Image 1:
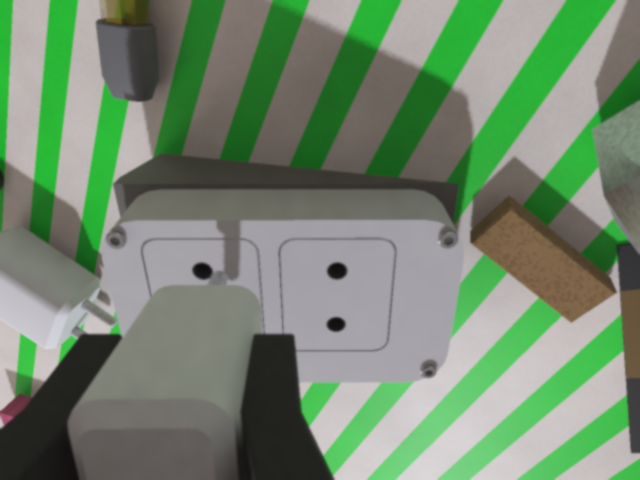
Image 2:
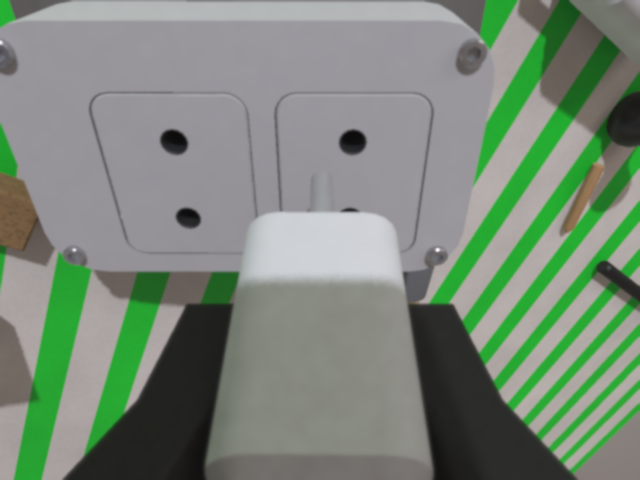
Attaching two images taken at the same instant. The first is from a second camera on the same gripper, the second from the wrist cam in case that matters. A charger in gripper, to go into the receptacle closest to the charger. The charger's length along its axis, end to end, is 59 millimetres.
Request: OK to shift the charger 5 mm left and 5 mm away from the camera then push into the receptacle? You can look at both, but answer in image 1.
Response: Not yet. Tilt the charger's tail end 2° right and 8° away from the camera, pivoting on its tip. Then make that move, and guide it straight in.
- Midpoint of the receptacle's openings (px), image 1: (206, 298)
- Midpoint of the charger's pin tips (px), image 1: (222, 309)
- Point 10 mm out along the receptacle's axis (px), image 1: (199, 320)
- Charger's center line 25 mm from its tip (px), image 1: (202, 364)
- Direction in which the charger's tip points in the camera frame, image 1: [-0.01, -0.35, 0.94]
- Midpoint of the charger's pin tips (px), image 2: (322, 214)
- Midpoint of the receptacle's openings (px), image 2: (351, 182)
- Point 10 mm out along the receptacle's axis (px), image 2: (353, 205)
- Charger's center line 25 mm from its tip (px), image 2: (321, 309)
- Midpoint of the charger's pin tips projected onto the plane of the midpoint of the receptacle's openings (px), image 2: (322, 194)
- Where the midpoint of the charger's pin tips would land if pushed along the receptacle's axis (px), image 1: (227, 290)

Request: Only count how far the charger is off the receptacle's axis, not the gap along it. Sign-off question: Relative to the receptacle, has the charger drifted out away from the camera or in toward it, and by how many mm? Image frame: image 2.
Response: Out away from the camera, 3 mm

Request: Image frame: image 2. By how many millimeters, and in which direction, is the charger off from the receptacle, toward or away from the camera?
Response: 3 mm away from the camera
